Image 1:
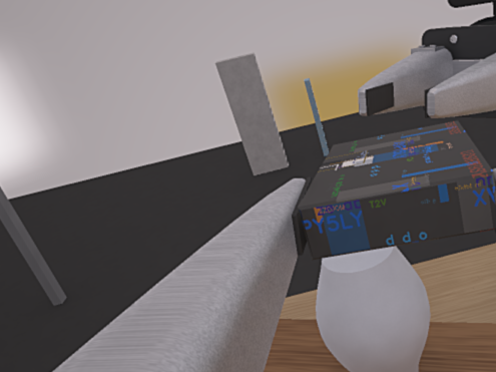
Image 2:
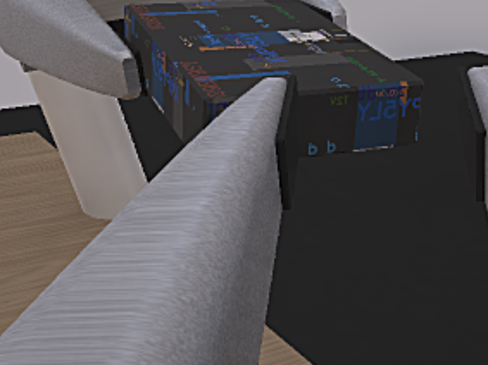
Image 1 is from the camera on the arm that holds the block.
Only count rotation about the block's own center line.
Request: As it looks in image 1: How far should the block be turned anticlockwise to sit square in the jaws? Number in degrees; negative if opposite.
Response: -8.1

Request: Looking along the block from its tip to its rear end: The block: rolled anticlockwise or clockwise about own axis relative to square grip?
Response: clockwise
